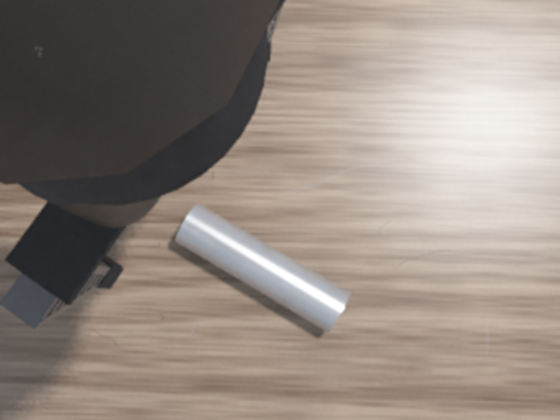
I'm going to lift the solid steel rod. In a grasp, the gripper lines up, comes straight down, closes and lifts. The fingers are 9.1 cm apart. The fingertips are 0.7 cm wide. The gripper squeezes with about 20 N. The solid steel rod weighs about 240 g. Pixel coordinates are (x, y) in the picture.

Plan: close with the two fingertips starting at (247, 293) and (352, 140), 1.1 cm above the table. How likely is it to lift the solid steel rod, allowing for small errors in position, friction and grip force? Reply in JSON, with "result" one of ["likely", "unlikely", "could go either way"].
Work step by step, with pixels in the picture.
Way in: clear.
The fingers overlap it by 1.1 cm from their tips.
Width at the pads: 2.0 cm
Once gripped, the pads press on it head-on.
Weight: about 240 g
Center of mass: (262, 266), 0.1 cm horizontally from the middle of where it's gripped
The pads can hold that.
Answer: {"result": "likely"}
